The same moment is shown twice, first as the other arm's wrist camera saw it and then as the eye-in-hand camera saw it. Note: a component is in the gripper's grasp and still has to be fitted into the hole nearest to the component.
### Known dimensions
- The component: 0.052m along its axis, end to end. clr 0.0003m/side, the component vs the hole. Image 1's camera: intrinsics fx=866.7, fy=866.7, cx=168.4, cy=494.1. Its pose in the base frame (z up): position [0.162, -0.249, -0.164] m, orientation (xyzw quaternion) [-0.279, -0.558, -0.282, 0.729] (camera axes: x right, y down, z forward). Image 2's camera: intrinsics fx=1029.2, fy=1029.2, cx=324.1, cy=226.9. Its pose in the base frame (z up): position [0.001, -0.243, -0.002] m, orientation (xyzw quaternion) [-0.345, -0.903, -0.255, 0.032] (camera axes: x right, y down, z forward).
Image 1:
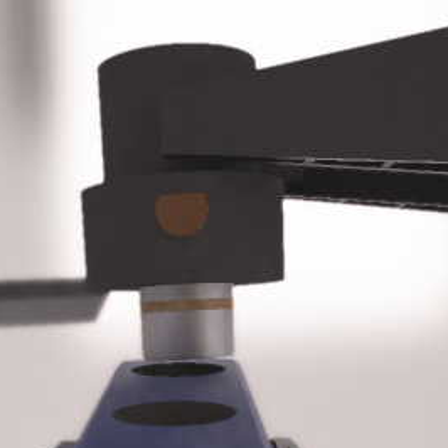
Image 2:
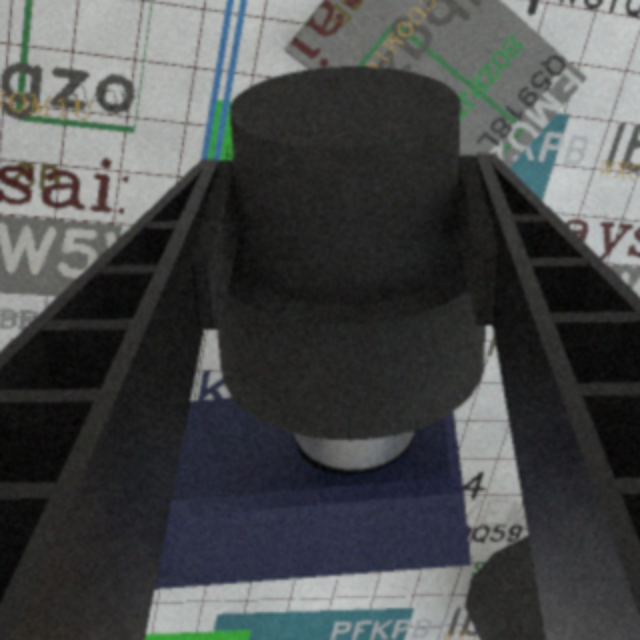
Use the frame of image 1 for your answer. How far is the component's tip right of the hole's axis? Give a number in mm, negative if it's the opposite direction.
2.0

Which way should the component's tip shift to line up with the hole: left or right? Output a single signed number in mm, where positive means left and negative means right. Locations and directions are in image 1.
2.0

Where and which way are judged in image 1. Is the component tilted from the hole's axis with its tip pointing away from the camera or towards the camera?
Towards

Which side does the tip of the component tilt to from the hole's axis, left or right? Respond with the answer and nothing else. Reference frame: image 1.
Right

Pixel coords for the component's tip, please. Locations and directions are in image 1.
[188, 358]

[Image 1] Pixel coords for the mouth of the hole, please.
[178, 369]

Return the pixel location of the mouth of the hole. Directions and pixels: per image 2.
[355, 432]

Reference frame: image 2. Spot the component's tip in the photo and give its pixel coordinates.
[354, 431]

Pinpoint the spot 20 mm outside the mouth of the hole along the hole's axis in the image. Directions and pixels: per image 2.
[338, 324]

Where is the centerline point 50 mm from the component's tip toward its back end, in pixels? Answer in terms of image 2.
[345, 115]

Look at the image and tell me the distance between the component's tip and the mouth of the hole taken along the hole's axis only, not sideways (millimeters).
2.1 mm

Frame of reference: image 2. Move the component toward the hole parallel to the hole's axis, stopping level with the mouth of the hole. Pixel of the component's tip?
[355, 441]

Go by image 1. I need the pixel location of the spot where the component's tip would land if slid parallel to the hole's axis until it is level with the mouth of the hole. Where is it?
[188, 368]

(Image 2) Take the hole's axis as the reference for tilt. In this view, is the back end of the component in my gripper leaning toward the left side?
No

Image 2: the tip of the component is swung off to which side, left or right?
left
